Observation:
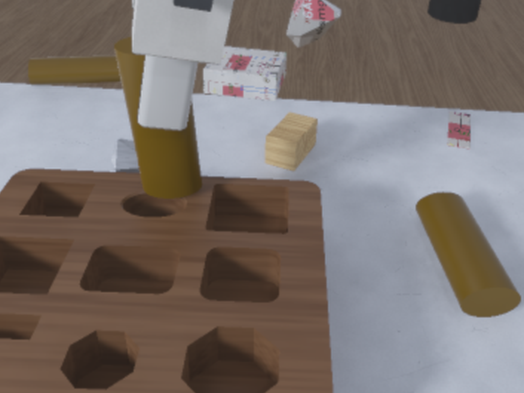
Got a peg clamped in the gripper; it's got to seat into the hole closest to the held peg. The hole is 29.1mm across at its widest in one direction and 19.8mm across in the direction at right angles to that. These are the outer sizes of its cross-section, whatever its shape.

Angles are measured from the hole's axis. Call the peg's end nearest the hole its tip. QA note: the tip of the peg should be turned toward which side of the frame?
Left
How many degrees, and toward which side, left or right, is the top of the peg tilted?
4 degrees, left
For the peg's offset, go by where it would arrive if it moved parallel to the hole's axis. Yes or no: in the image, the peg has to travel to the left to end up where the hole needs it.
Yes
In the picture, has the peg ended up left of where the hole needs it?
No
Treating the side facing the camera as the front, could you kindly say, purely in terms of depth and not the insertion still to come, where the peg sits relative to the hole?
Behind it
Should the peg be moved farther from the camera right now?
No
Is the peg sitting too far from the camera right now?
Yes
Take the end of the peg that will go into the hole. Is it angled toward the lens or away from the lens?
Away from the lens
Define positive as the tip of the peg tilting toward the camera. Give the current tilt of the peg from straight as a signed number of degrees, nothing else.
-4
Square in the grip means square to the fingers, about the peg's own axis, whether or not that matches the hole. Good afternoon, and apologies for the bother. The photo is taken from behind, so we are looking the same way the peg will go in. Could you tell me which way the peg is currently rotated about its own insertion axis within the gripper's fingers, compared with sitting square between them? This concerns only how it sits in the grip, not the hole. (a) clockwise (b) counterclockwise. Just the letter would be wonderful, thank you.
a
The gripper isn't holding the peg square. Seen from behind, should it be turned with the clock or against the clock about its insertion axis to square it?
It should be turned against the clock.
